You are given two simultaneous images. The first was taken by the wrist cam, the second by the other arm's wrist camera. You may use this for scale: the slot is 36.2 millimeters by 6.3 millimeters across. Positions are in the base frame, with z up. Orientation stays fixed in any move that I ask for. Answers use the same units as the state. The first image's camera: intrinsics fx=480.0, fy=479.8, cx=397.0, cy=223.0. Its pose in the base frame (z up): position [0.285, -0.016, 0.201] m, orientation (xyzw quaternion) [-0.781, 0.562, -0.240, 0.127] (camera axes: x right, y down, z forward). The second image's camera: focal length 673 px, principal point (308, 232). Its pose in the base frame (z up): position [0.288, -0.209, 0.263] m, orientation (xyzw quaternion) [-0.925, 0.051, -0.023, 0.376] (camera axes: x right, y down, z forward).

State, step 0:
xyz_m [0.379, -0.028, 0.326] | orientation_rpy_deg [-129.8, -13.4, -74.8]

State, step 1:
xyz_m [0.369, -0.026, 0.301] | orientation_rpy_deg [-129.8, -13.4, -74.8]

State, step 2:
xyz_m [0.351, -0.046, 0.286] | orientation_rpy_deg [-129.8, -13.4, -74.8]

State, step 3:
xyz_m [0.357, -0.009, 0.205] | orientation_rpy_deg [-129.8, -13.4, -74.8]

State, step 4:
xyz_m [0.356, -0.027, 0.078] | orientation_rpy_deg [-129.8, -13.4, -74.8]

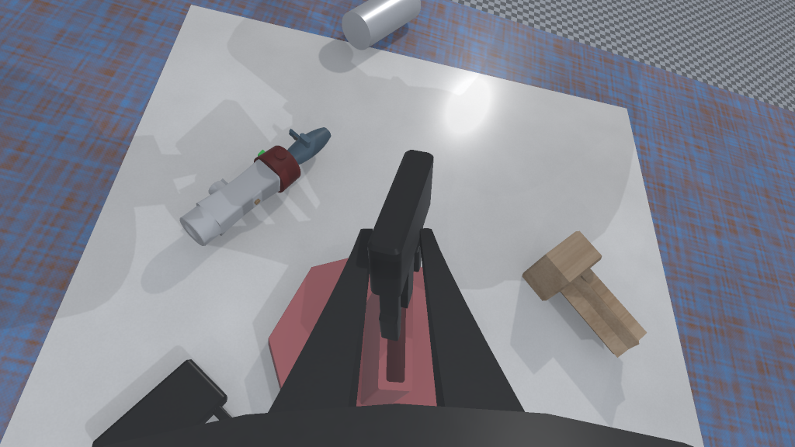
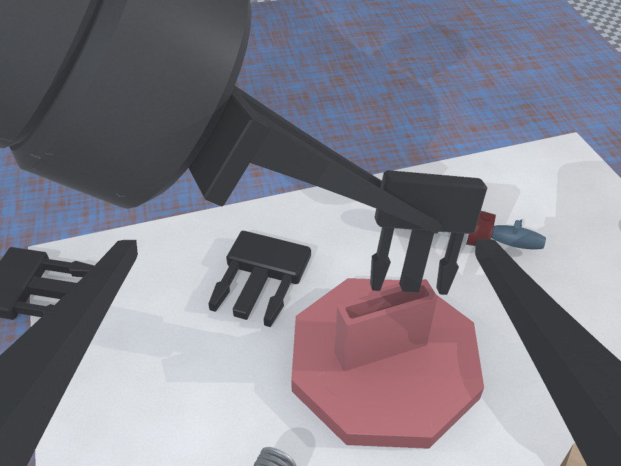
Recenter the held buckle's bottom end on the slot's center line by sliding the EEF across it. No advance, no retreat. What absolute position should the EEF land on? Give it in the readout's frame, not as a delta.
[0.347, -0.029, 0.078]

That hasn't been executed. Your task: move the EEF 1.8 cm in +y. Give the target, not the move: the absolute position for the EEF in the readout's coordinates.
[0.356, -0.009, 0.078]

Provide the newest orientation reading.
[-129.8, -13.4, -74.8]
